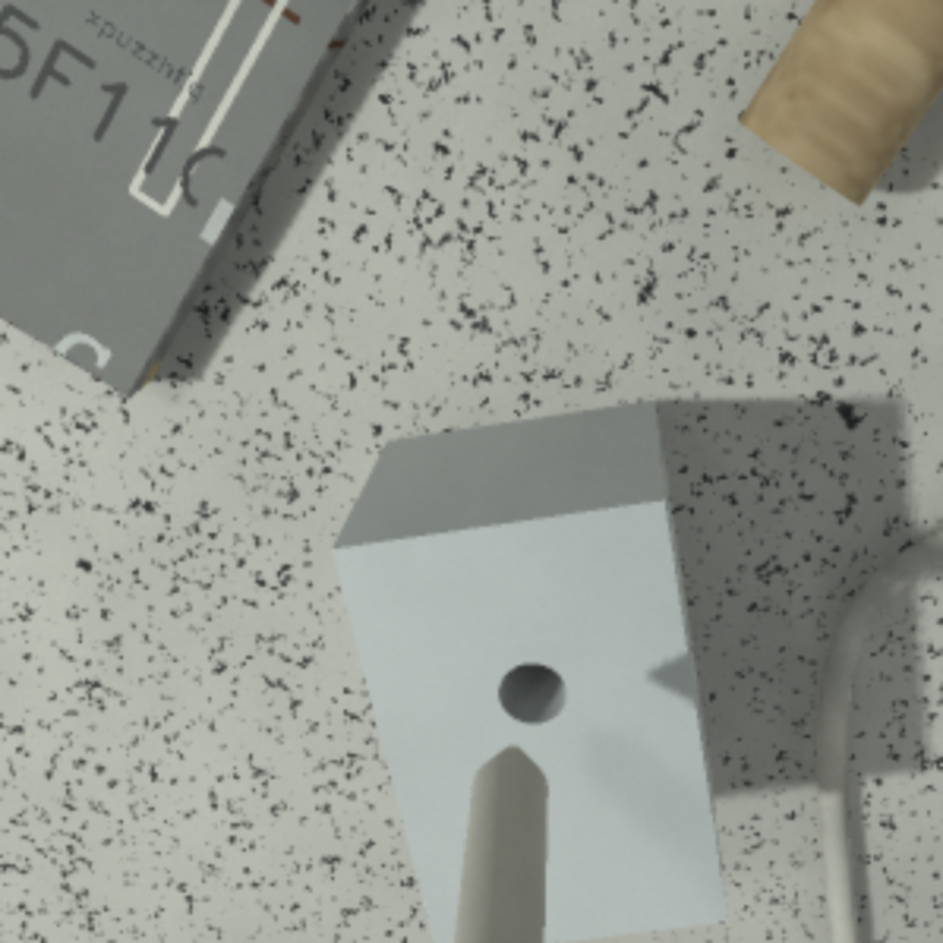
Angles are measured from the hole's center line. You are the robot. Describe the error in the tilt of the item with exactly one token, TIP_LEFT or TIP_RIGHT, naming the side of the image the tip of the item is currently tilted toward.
TIP_LEFT
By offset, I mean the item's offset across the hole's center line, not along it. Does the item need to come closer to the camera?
No.
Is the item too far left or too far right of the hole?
left
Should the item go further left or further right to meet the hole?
right
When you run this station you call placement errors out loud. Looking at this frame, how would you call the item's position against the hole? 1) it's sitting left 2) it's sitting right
1
